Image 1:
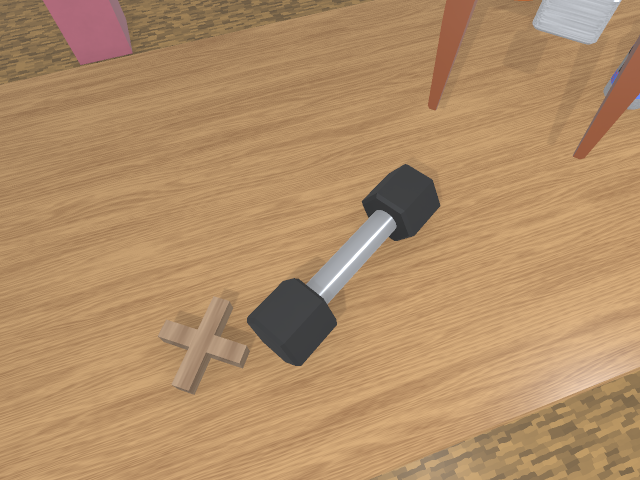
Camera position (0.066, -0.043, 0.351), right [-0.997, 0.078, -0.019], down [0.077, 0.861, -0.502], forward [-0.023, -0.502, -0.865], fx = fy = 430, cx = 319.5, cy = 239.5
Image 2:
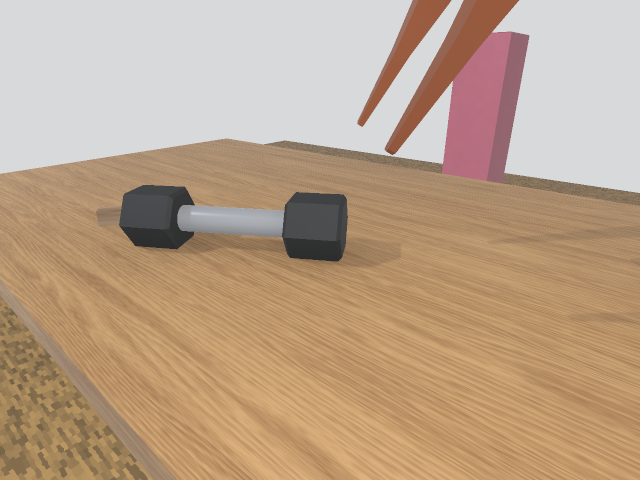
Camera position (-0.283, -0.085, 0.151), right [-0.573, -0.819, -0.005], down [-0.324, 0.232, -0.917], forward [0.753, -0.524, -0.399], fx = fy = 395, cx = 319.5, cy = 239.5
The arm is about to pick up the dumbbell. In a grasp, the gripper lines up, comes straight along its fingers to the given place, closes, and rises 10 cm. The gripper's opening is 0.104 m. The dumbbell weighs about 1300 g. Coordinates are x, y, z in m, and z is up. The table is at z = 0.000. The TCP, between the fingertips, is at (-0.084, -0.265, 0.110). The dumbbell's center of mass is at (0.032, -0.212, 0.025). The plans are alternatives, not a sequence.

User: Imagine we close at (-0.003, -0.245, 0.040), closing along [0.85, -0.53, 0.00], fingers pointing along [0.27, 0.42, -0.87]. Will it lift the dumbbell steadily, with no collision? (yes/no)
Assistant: no

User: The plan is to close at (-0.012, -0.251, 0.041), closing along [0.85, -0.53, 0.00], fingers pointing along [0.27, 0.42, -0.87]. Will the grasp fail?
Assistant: Yes

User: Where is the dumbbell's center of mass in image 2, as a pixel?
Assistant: (235, 221)
